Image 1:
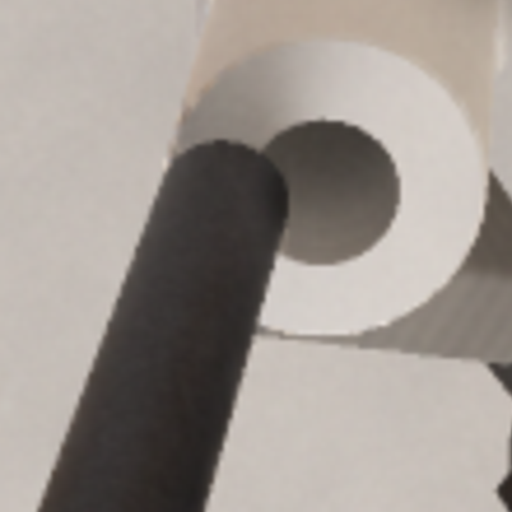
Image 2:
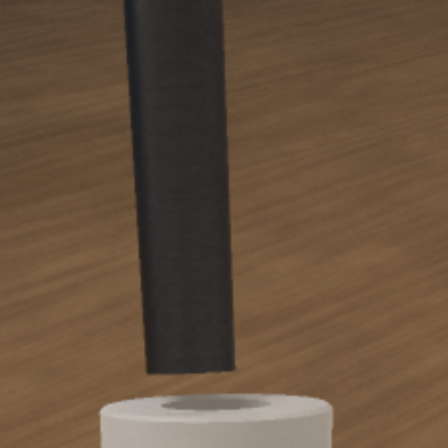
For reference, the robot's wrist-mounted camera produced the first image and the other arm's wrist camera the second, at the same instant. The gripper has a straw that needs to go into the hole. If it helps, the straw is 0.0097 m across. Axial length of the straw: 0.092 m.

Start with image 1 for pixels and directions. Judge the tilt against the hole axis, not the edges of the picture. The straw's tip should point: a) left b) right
a
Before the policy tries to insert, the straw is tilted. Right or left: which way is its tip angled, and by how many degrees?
Right, 2 degrees
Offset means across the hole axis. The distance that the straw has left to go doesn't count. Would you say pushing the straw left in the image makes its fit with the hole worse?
Yes
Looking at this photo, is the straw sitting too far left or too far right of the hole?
It's sitting too far left.
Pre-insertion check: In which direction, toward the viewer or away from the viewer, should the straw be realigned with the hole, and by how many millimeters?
Toward the viewer, 0.7 mm
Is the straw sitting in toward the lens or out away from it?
out
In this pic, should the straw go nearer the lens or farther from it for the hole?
Nearer
